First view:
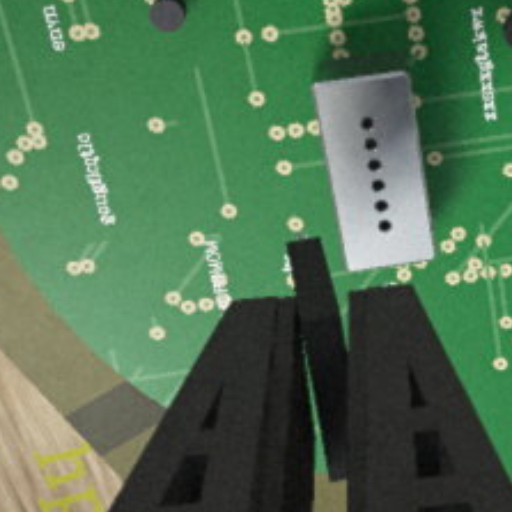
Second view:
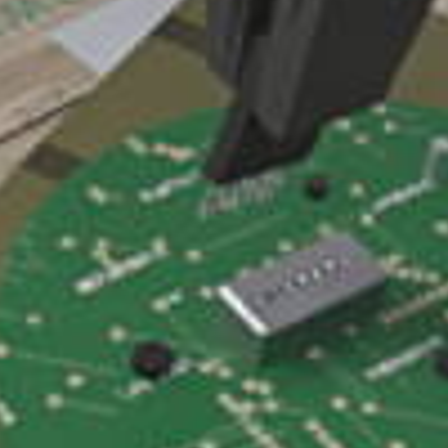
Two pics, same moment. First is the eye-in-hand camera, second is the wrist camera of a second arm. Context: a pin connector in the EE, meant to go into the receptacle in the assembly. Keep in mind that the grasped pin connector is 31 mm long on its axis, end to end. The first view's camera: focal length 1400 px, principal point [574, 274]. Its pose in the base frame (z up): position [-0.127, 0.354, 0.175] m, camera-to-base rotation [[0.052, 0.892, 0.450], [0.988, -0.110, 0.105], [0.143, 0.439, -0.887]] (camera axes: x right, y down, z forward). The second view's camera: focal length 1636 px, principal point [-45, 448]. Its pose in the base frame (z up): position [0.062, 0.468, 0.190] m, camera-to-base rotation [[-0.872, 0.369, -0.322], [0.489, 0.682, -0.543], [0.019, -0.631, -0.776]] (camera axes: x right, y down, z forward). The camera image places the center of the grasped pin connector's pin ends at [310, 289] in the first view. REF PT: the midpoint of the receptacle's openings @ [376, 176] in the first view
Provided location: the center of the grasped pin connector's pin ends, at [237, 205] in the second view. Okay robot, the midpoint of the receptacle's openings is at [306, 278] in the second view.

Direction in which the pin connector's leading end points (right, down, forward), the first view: [-0.24, -0.31, 0.92]
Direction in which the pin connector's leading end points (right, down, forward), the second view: [-0.18, 0.59, 0.78]

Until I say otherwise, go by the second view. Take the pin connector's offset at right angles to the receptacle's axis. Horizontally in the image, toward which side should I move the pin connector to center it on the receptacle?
The right.

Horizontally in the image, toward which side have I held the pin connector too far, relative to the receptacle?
The left.

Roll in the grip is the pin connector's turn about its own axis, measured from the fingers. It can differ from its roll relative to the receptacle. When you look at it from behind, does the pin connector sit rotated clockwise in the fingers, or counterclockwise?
counterclockwise
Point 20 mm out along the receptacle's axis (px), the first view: [379, 250]

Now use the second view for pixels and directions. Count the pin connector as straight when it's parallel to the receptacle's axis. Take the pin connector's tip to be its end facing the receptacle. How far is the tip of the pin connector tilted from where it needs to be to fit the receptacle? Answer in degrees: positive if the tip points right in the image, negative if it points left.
-9.6°
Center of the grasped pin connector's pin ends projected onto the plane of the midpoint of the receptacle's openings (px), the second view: [226, 261]
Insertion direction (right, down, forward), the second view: [-0.02, 0.63, 0.78]

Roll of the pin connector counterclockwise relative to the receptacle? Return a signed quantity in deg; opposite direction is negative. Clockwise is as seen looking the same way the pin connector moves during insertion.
-1.0
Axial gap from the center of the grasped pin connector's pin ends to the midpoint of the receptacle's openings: 11 mm

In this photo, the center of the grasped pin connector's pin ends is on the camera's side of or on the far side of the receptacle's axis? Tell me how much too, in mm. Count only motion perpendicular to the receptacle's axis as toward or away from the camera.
0 mm
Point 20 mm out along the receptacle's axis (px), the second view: [334, 172]
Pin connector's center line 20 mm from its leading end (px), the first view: [325, 355]
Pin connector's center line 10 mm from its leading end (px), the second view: [261, 152]
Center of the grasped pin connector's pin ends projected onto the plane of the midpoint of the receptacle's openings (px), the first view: [313, 247]

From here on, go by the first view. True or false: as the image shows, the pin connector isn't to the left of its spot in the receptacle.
False

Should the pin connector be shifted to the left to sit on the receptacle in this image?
No
